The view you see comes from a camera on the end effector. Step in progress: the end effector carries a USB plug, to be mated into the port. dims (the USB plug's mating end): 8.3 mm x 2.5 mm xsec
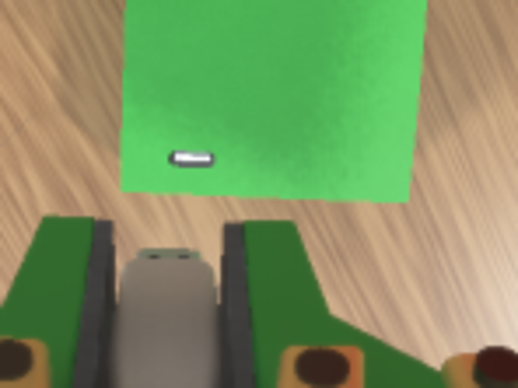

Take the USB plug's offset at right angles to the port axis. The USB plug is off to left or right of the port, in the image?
Left

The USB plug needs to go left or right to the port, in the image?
Right

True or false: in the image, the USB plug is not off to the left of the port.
False

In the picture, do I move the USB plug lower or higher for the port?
Move it lower in the picture.

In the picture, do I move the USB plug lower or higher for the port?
Move it lower in the picture.

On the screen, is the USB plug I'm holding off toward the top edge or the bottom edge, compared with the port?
top
